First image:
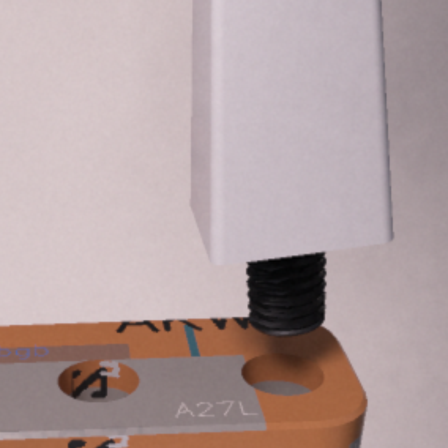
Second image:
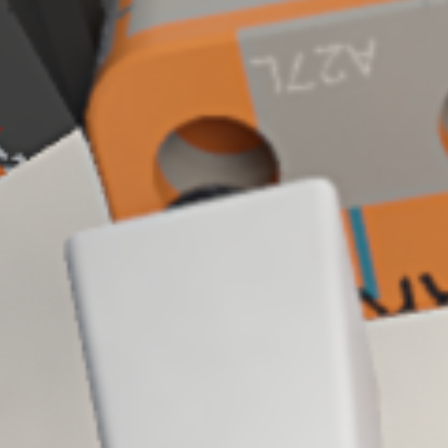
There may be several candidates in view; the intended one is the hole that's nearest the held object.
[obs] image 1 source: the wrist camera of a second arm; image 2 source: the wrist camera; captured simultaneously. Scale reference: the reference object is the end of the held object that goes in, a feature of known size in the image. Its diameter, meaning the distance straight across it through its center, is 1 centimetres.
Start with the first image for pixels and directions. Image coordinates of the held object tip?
(286,319)

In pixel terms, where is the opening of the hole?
(282,373)

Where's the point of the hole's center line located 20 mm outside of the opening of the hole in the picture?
(297,231)

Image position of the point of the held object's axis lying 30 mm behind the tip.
(282,83)

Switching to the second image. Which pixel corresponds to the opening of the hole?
(216,173)

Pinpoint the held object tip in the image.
(214,234)

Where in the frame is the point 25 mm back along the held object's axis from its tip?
(236,402)

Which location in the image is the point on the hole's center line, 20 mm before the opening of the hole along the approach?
(205,298)

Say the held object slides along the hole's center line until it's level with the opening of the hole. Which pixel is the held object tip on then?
(218,192)

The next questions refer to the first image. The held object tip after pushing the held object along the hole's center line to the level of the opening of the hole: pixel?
(281,367)

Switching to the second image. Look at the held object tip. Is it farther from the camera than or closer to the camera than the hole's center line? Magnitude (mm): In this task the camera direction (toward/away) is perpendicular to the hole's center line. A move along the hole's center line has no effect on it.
farther, 2 mm

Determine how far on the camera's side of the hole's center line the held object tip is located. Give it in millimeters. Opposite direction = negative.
-2

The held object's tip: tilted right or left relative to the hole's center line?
left

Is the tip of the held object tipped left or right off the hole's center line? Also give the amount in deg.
left, 6°

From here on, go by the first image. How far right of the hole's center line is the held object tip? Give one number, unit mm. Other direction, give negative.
0

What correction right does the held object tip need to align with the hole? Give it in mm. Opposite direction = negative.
0
